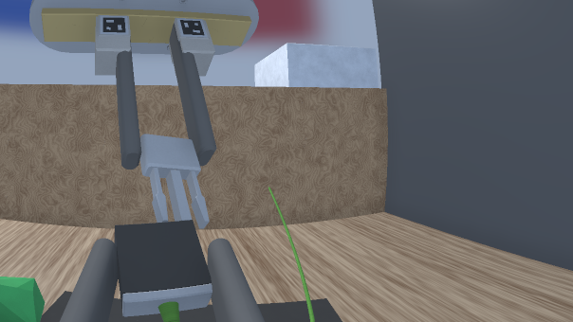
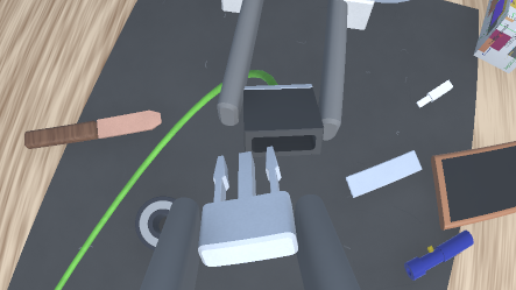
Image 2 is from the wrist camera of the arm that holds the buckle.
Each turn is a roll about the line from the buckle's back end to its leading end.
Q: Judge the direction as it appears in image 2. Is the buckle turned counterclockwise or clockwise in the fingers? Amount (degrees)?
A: Counterclockwise, 12°
